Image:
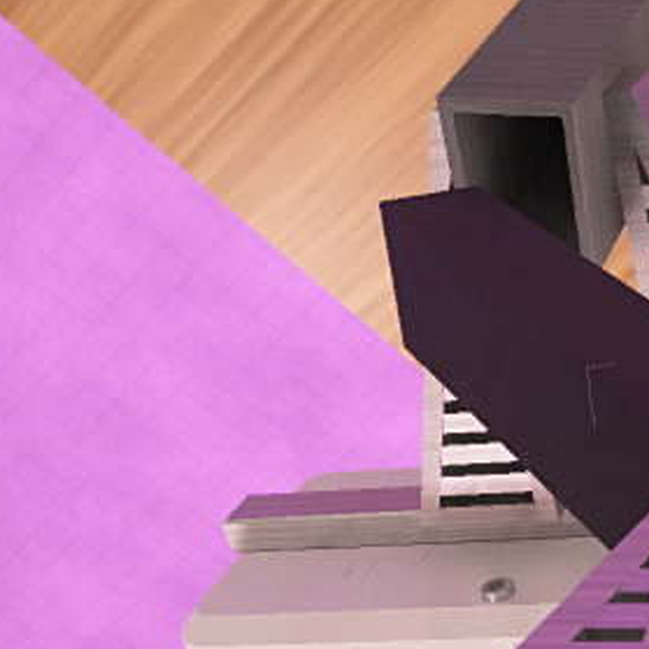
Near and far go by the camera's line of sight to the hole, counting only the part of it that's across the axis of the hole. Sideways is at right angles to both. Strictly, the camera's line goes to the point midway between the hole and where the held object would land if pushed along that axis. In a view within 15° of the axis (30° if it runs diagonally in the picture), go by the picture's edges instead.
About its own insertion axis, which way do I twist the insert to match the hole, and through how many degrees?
Counterclockwise, through 2 degrees.
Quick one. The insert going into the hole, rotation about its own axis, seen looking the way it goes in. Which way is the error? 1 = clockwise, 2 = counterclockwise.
1
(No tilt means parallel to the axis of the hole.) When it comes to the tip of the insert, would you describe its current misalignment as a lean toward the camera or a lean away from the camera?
Away
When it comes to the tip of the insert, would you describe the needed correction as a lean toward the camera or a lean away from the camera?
Toward
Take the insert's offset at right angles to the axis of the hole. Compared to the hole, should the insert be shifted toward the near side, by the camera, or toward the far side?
Toward the near side, 5.8 mm.
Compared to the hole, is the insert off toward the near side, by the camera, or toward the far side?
Toward the far side, 5.8 mm.
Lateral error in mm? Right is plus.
-2.5 mm
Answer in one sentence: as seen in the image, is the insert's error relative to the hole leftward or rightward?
Its error is leftward.
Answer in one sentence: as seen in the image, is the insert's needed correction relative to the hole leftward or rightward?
Its needed correction is rightward.
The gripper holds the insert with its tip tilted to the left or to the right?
The tip is tilted to the left.
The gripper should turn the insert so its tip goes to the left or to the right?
So the tip goes to the right.
